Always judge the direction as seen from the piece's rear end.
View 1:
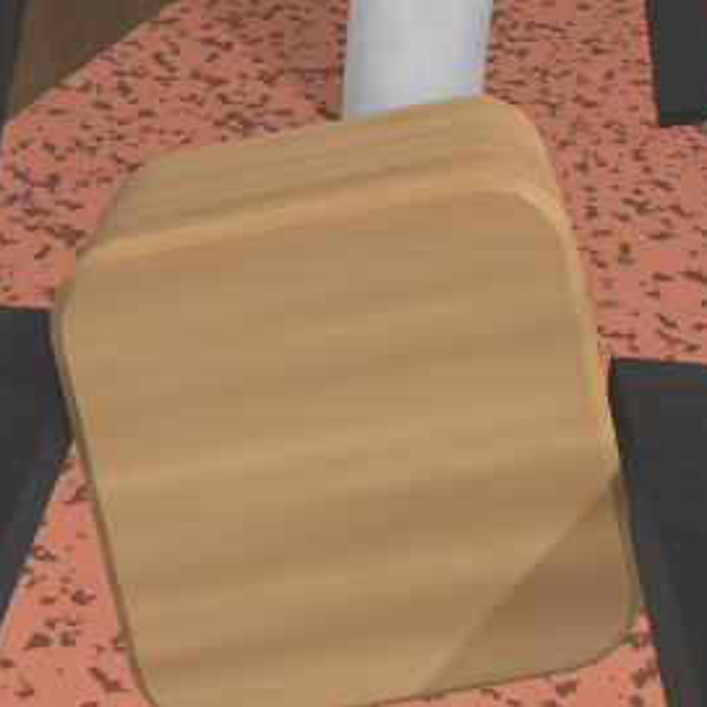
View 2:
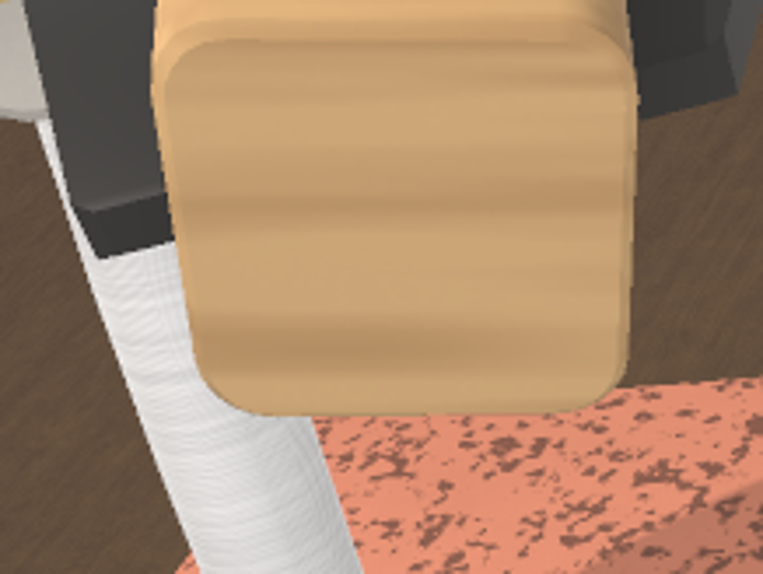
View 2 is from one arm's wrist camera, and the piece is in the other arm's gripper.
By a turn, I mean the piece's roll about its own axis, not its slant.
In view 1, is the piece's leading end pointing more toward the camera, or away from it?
Away
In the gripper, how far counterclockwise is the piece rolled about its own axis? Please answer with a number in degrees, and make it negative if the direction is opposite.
+16
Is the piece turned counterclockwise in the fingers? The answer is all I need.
Yes
